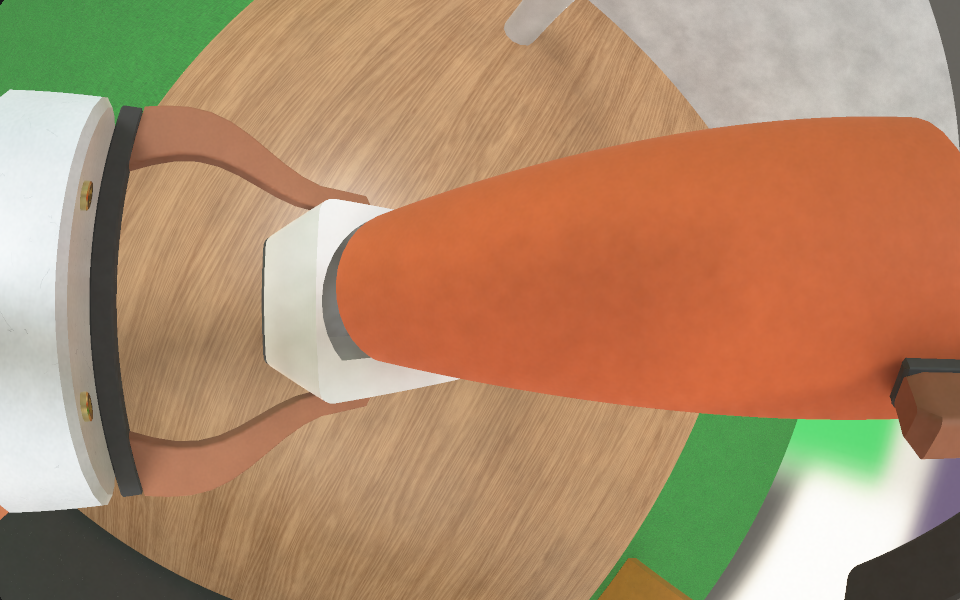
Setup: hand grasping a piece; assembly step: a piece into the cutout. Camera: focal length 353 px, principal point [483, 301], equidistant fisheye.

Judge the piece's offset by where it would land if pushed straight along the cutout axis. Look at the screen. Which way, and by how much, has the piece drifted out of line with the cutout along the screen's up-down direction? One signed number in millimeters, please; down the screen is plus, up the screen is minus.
-3 mm

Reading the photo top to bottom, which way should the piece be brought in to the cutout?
Toward the bottom

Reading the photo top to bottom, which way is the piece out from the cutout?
Toward the top

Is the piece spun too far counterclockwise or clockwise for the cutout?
Counterclockwise
